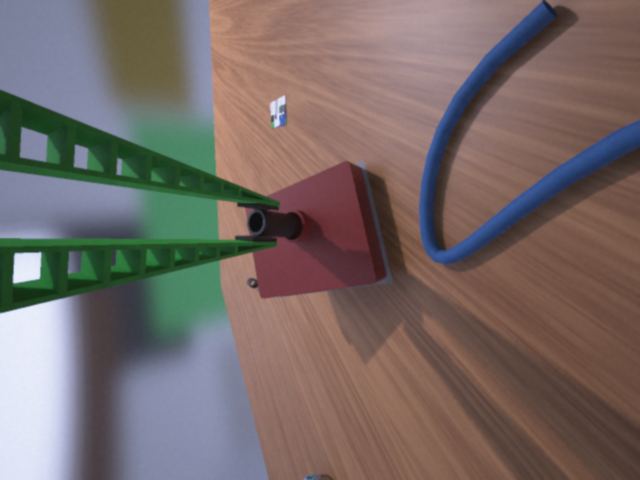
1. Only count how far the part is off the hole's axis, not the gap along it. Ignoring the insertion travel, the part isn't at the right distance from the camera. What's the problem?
It's too far from the camera.
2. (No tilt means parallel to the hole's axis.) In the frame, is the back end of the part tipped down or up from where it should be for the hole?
up
